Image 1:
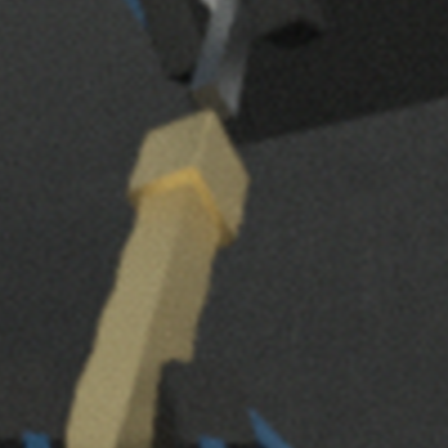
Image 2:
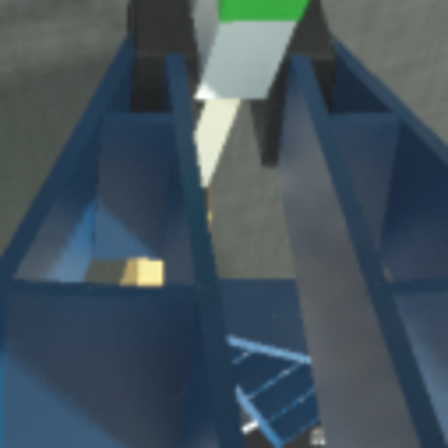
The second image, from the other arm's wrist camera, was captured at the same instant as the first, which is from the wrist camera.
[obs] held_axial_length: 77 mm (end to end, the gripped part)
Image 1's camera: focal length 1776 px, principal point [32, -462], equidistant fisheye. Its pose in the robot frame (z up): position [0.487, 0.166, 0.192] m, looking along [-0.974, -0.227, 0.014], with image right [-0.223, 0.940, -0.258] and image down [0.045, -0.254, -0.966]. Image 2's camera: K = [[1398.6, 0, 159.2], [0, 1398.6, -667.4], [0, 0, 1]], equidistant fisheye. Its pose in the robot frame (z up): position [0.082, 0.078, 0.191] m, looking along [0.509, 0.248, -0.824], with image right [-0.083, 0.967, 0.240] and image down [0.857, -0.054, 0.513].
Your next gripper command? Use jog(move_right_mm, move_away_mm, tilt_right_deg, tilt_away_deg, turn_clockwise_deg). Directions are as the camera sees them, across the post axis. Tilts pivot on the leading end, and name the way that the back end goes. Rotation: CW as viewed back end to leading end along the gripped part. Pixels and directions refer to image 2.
jog(-0.1, 0.0, 0, 0, 0)

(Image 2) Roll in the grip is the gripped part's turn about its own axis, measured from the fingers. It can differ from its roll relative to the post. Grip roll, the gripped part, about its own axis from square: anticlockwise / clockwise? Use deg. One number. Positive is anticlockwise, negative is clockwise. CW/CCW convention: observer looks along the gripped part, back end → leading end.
+32

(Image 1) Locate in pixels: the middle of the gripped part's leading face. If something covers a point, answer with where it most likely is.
[197, 157]

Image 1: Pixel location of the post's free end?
[211, 103]

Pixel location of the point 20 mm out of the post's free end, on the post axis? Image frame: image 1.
[194, 168]

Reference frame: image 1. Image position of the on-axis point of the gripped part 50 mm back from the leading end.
[137, 369]

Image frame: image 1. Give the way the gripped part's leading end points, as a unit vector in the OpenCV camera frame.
[0.21, -0.12, 0.97]

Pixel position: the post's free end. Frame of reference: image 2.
[191, 166]

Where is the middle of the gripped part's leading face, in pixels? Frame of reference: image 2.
[177, 206]

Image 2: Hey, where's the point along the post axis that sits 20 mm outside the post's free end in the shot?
[174, 213]

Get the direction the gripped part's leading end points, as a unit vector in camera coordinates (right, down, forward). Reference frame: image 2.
[0.11, -0.81, -0.57]

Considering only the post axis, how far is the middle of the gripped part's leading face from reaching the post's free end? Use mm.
16.7 mm

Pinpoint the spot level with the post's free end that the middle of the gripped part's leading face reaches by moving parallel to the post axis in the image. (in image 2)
[191, 166]

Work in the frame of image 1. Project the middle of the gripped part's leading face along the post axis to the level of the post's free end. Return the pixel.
[212, 103]

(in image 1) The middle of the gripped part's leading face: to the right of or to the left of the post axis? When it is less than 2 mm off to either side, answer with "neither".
neither
